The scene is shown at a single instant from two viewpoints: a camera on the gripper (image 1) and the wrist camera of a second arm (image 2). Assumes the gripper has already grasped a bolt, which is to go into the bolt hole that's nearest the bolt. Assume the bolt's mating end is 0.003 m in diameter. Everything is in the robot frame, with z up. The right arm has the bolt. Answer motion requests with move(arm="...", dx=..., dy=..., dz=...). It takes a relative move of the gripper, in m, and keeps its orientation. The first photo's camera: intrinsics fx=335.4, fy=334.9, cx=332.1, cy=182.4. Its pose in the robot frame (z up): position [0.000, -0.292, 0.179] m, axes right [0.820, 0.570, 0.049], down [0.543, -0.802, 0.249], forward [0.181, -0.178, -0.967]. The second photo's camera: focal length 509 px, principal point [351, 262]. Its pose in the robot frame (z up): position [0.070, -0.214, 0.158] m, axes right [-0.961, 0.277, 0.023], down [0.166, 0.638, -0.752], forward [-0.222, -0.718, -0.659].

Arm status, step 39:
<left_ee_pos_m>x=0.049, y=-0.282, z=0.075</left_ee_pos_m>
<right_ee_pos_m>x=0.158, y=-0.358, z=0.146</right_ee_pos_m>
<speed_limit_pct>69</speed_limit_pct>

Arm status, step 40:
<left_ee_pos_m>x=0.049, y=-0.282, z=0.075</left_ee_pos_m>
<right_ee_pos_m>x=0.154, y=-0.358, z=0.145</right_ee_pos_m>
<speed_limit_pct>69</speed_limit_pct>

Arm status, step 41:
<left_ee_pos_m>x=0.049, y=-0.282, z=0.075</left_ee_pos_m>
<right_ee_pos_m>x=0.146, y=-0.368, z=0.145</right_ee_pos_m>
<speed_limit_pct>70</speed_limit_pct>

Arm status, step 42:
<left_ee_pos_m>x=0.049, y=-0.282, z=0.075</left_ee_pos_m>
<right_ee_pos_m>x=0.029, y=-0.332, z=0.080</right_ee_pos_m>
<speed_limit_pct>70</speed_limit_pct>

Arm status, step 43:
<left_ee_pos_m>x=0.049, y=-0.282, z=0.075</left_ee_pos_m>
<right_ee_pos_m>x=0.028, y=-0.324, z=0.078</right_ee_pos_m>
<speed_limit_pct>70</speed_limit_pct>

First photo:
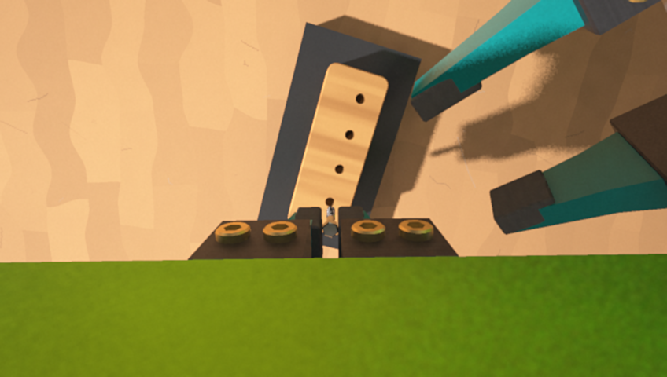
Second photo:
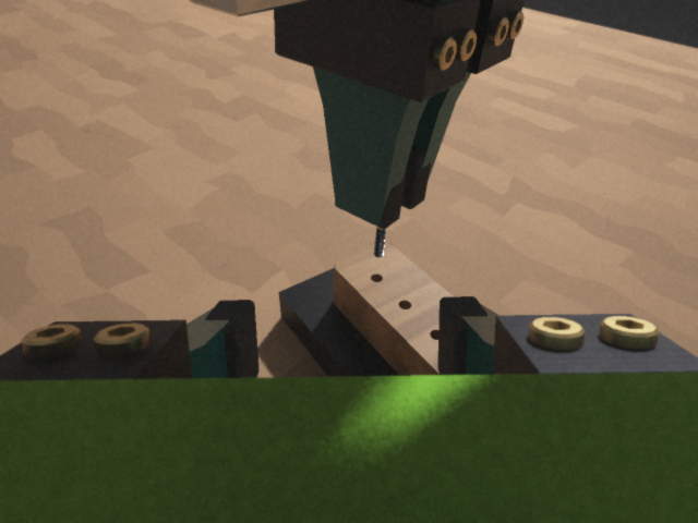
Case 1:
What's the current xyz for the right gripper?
x=0.028, y=-0.324, z=0.078
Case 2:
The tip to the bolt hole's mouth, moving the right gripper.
move(arm="right", dx=0.000, dy=0.000, dz=-0.010)
